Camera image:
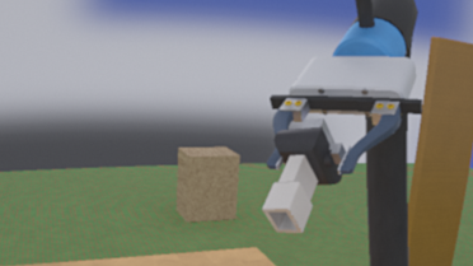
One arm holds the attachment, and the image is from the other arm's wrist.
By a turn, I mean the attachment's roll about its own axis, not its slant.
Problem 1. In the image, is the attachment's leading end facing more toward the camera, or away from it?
toward
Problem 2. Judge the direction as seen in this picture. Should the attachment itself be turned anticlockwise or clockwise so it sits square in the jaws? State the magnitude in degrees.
clockwise, 8.7 degrees
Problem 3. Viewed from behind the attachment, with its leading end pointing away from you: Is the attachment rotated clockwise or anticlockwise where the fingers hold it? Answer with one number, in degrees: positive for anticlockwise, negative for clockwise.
-8.7
